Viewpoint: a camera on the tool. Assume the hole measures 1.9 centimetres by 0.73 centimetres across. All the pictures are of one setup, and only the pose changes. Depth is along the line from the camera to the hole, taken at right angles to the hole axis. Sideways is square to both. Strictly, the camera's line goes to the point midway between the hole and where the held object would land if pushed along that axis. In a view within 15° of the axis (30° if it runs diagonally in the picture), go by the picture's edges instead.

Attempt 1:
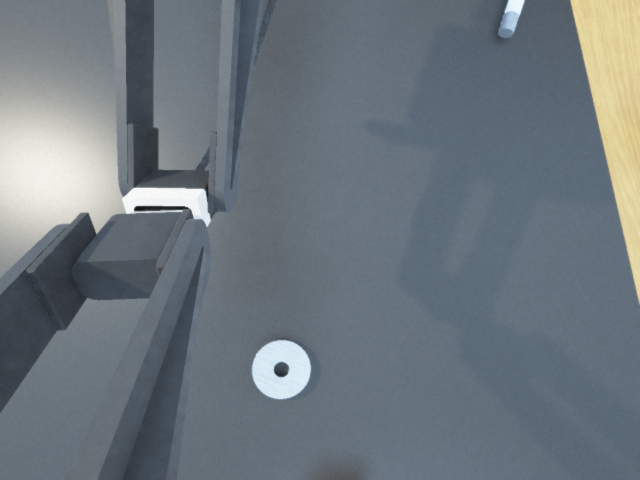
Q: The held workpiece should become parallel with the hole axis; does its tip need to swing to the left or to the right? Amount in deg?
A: Right, 5°

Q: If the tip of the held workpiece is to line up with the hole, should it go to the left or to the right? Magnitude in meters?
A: Right, 0.0002 m

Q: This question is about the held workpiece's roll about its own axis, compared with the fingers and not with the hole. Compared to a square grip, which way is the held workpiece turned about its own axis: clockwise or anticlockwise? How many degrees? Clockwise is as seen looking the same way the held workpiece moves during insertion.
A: 0°

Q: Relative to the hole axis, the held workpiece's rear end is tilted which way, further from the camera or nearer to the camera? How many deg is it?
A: Nearer, 5°

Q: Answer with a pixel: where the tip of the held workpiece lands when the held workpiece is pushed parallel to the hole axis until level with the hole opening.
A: (163, 215)

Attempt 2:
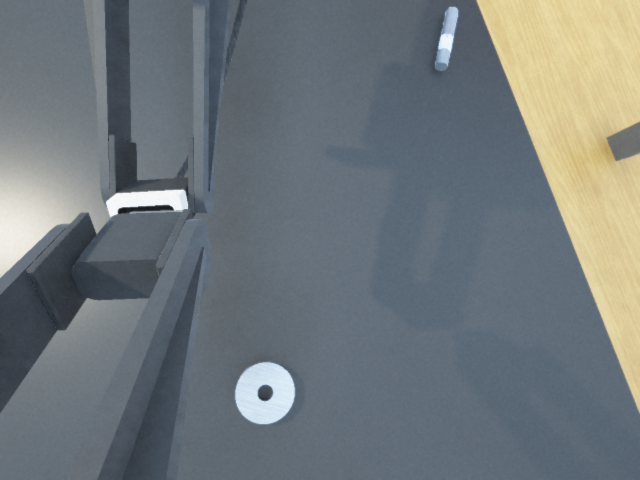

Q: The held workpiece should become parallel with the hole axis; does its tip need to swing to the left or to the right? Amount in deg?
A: 0°

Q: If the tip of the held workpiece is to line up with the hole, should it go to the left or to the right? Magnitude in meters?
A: Left, 0.0079 m

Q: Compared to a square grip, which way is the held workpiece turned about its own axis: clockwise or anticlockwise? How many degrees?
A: 0°

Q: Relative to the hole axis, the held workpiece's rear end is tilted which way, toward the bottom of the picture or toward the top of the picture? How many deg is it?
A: Down, 7°

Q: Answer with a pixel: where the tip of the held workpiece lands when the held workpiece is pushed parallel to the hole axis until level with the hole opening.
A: (169, 208)
